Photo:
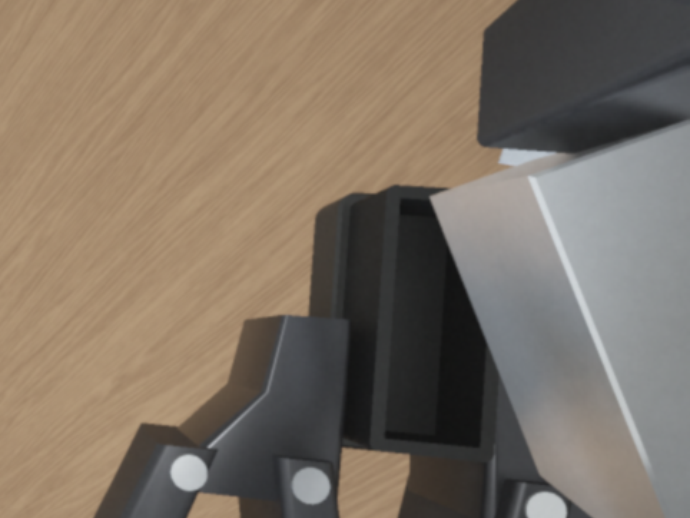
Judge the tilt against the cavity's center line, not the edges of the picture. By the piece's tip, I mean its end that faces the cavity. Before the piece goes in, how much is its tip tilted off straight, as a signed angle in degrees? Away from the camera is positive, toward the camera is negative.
+13°
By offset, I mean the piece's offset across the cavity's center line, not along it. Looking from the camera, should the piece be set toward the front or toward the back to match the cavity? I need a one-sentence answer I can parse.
It should be set toward the back.
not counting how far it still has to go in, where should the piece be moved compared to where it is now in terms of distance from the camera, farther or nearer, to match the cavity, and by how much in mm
farther, 2.5 mm
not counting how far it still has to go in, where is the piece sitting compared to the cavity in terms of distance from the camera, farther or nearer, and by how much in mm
nearer, 2.5 mm
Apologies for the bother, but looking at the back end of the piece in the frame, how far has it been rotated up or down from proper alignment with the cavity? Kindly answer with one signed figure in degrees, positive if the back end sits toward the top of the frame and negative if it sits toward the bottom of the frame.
-7°
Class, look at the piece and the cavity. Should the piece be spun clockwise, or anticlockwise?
clockwise
